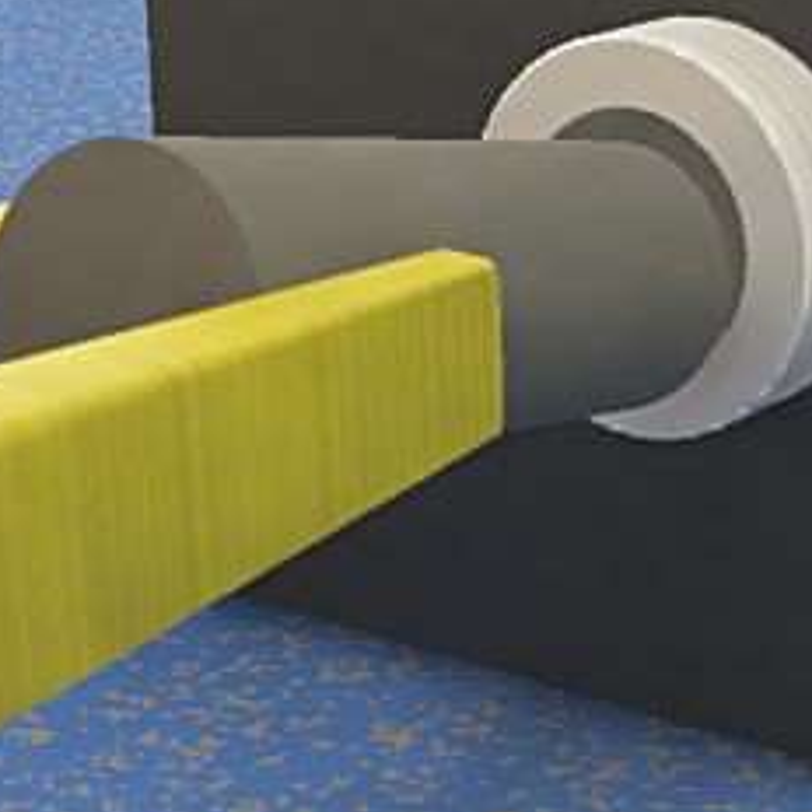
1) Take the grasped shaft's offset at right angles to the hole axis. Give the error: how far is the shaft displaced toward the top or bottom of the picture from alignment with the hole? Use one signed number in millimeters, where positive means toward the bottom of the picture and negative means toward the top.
+2.3 mm

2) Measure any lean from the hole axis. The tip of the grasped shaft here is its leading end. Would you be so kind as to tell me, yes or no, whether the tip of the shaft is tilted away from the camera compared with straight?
Yes

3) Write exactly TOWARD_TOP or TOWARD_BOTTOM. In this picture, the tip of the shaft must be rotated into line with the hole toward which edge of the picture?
TOWARD_TOP

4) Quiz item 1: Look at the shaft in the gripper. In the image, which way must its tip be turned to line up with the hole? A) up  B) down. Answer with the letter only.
A

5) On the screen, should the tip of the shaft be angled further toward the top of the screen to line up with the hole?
Yes

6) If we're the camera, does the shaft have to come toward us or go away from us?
toward us

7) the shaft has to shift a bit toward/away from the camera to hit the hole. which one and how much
toward, 1.2 mm

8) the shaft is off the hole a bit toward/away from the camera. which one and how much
away, 1.2 mm
